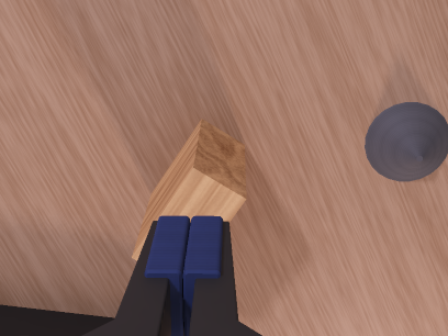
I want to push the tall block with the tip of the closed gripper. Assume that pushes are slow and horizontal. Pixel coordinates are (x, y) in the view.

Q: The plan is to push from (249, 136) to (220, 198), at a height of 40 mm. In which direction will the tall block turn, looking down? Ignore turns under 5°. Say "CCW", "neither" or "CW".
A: CW

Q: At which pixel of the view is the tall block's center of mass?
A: (193, 196)

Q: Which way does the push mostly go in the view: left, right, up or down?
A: down
